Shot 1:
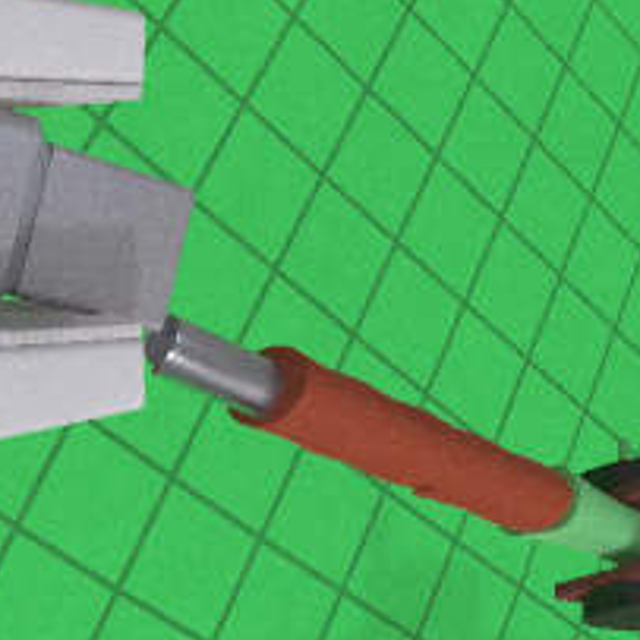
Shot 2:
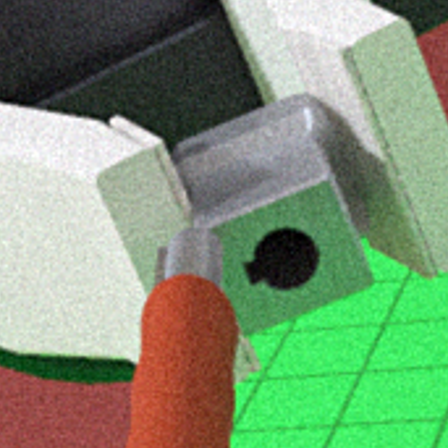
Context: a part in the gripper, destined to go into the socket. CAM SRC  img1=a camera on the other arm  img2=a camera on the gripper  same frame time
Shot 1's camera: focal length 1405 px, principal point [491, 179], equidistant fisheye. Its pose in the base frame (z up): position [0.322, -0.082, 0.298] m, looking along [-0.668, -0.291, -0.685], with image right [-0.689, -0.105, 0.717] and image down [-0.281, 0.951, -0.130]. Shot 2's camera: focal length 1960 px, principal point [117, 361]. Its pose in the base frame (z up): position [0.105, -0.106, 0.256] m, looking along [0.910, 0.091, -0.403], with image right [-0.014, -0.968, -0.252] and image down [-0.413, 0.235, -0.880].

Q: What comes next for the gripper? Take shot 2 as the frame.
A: Tilt the part's rear end 6° right and 9° towards the camera, pivoting on its tip. Twist it 19° counterclockwise, as seen from its rear end. Move the part 7.4 mm right and 2.5 mm away from the camera. Then push it straight in.
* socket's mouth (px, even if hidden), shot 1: [152, 258]
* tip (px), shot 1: [160, 338]
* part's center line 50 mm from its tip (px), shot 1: [501, 486]
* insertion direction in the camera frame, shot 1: [-0.72, -0.27, -0.64]
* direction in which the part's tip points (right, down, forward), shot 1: [-0.59, -0.40, -0.70]
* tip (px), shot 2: [195, 250]
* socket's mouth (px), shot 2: [285, 259]
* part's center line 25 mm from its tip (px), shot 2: [182, 416]
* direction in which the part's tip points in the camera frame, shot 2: [0.07, -0.54, 0.84]
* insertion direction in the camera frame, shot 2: [0.00, -0.38, 0.93]
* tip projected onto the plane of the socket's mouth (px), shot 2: [195, 248]
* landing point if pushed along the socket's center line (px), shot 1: [155, 336]
